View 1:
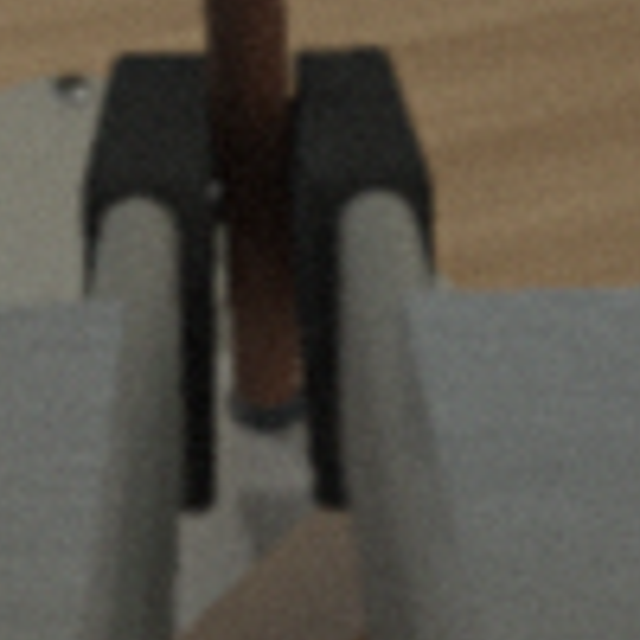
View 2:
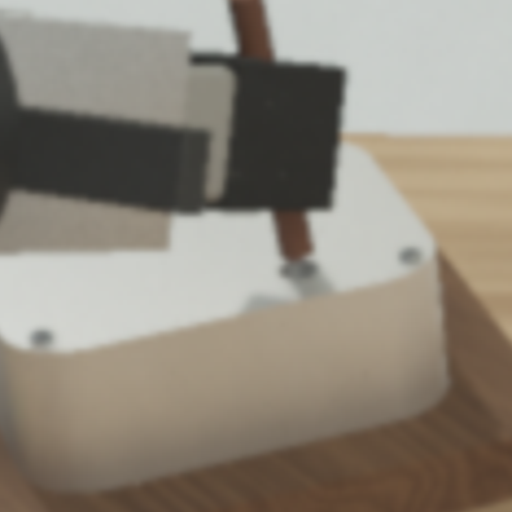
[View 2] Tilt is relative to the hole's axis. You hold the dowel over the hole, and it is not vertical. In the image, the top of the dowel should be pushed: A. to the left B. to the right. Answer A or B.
B

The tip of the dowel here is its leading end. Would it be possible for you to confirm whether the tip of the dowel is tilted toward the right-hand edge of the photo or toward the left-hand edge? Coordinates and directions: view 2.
It is tilted toward the right-hand edge.

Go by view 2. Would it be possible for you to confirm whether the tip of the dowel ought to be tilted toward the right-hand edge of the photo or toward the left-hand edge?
It ought to be tilted toward the left-hand edge.

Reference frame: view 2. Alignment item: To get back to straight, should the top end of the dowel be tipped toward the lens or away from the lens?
The top end should be tipped 2° away from the lens.

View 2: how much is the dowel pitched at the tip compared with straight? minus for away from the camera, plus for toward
-2°

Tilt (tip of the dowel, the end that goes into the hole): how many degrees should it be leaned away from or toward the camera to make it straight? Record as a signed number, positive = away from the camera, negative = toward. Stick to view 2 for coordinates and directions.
-2°
